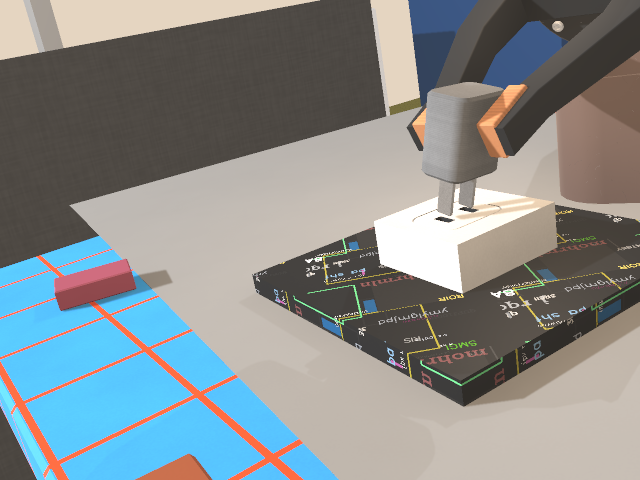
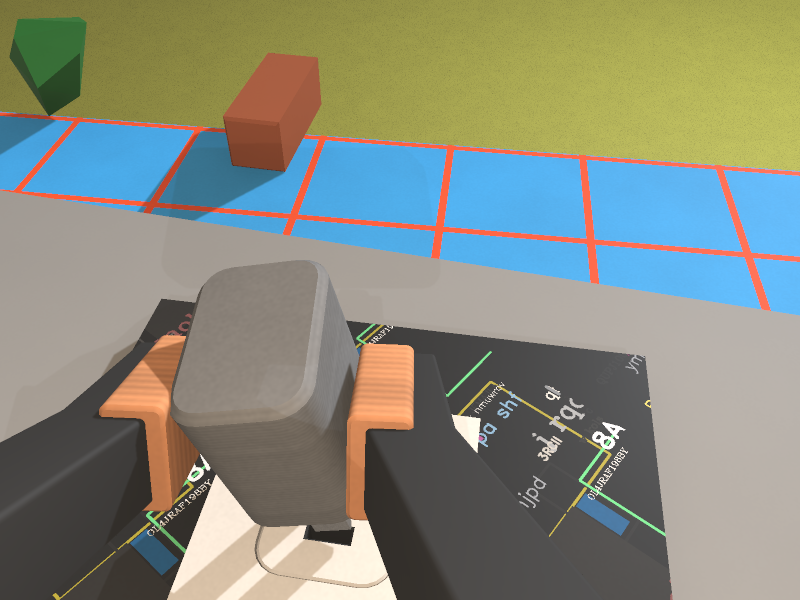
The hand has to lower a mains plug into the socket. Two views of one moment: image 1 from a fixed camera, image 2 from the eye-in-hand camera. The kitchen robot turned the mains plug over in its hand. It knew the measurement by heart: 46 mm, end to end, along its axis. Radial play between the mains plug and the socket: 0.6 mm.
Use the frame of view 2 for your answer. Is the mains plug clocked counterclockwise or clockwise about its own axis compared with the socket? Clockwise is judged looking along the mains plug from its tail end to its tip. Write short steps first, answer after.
Across its tip, its midline runs from (320, 494) to (354, 491)
Matched to the socket, that would run from (320, 492) to (354, 493)
So it's rolled about 7° counterclockwise
Answer: Counterclockwise
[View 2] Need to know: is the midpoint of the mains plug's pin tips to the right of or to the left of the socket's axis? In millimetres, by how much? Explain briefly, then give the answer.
Tip at (337, 493), socket at (337, 500)
Gap along the axis ≈ 2.0 mm
Pushed straight in, it lands at (337, 498)
Its miss has a component of 0.9 px right
Scale that way ≈ 5.61 px/mm
Offset = 0.9 / 5.61 = 0.2 mm
Answer: Right, 0.2 mm
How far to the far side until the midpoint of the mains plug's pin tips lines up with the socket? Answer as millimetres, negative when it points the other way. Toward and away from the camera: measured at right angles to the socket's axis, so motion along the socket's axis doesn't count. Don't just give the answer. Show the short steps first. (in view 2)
View 2: tip at (337, 493), socket at (337, 500)
View 1: tip at (455, 209), socket at (456, 214)
Let g be the gap along the axis, d the offset away from view 2's camera, and s the offset to the right in view 2
s ≈ 0.2 mm
In view 2 it looks 1.3 mm out along the axis: 0.51 g + 0.86 d = 1.3
In view 1 it looks 1.9 mm out along the axis: 0.95 g - 0.28 d + 0.16 s = 1.9
Solving: g = 2.1 mm, d = 0.3 mm
Answer: -0.3
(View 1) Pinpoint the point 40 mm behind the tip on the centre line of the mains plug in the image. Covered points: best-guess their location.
(465, 107)
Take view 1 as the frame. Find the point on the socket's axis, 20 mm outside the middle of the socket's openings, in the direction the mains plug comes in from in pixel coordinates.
(451, 164)
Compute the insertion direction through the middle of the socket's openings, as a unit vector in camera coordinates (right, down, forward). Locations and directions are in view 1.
[0.17, 0.93, 0.33]
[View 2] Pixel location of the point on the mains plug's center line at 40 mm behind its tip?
(264, 359)
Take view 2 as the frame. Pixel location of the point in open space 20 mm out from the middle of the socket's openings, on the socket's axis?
(330, 435)
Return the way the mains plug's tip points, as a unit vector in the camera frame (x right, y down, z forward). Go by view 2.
[0.18, 0.65, 0.73]
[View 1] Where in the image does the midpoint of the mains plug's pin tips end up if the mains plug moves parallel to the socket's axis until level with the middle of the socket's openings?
(455, 214)
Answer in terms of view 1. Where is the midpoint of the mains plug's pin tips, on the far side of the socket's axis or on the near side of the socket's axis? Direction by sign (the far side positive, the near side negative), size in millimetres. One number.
-0.2
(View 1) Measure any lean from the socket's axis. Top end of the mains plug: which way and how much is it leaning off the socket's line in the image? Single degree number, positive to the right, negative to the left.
11°
